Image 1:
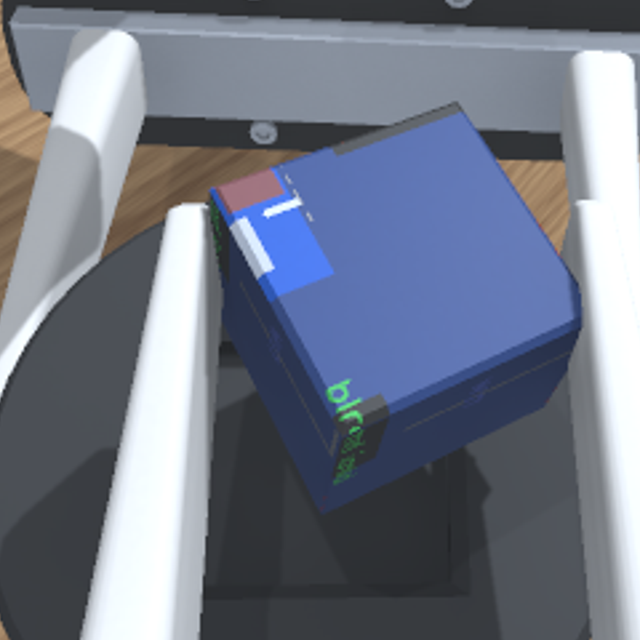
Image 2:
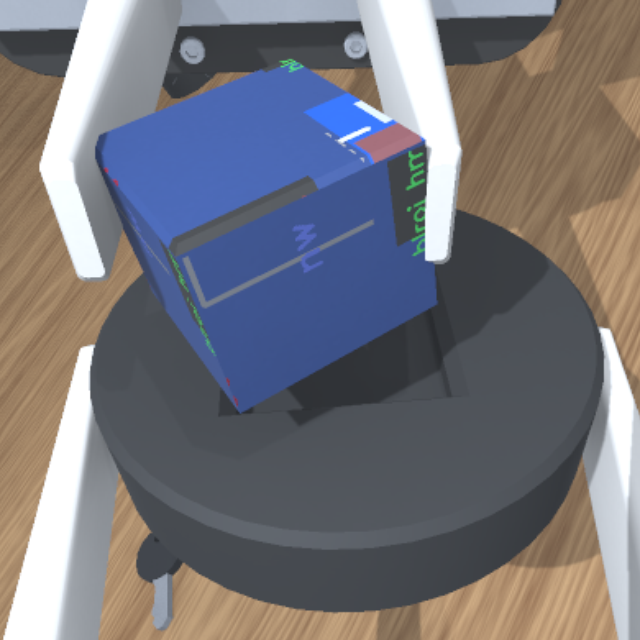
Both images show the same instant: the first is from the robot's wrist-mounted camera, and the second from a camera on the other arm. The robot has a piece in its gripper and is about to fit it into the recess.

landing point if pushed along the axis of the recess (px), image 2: [296, 361]
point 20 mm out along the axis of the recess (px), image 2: [328, 198]
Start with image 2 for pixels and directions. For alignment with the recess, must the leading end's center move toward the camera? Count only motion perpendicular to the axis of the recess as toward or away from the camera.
no
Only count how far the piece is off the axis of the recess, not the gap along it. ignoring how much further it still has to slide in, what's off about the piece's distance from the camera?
it's too close
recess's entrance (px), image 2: [337, 324]
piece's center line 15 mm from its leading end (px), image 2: [259, 197]
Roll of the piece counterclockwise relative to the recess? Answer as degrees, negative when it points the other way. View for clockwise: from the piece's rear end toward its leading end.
28
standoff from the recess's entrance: 10 mm
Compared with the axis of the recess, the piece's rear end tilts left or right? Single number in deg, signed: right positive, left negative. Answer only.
-6
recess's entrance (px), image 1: [321, 451]
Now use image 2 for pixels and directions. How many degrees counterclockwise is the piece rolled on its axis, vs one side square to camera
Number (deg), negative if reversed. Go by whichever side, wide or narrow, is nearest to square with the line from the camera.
19
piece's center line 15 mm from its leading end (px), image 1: [395, 287]
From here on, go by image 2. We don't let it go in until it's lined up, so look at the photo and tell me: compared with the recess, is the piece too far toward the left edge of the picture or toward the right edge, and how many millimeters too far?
Toward the left edge, 6 mm
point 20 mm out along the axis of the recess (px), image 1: [315, 381]
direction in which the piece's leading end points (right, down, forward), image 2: [0.13, 0.66, 0.74]
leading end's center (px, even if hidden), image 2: [288, 302]
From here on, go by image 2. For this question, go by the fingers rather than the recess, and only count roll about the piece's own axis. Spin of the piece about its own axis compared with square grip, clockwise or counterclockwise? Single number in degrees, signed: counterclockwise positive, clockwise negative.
28
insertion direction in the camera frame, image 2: [0.03, 0.69, 0.72]
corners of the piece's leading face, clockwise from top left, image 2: [161, 297], [323, 218], [429, 308], [244, 410]
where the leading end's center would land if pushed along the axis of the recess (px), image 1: [375, 391]
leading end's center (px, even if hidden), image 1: [376, 355]
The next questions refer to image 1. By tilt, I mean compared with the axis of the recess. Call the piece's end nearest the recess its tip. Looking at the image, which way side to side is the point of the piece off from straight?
Left
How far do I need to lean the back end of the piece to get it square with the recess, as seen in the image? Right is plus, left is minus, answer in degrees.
-6°
